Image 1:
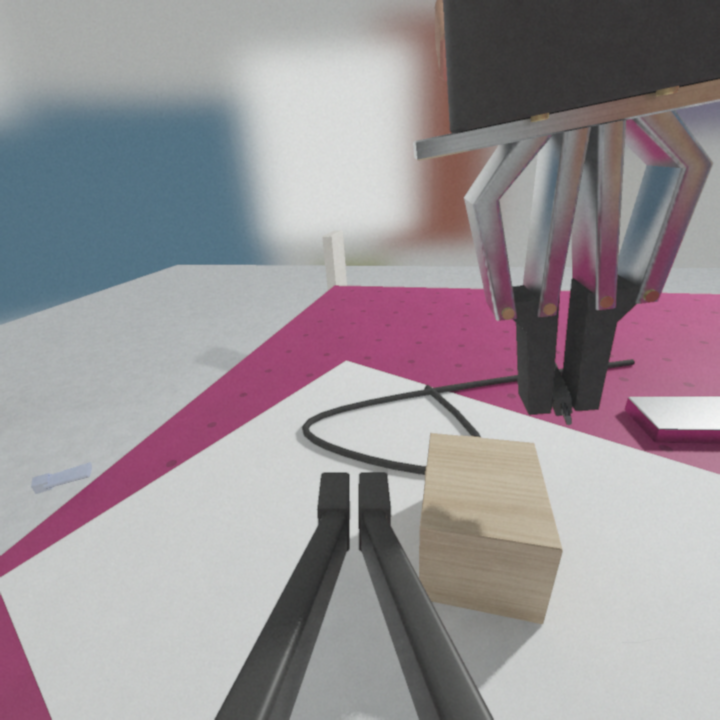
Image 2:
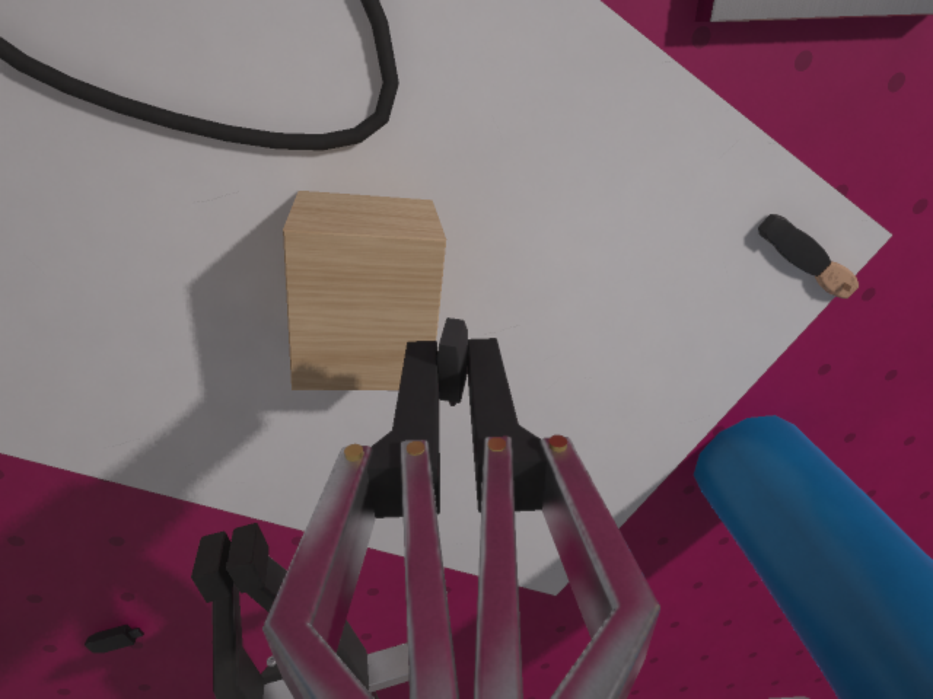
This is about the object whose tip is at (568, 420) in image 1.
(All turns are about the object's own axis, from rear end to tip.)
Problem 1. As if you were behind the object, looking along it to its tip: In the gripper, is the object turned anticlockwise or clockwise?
Clockwise
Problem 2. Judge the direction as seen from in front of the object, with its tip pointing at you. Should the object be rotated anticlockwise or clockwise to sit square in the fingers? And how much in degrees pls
Clockwise, 14°
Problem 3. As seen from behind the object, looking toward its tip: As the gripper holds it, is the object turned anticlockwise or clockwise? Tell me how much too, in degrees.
Clockwise, 14°
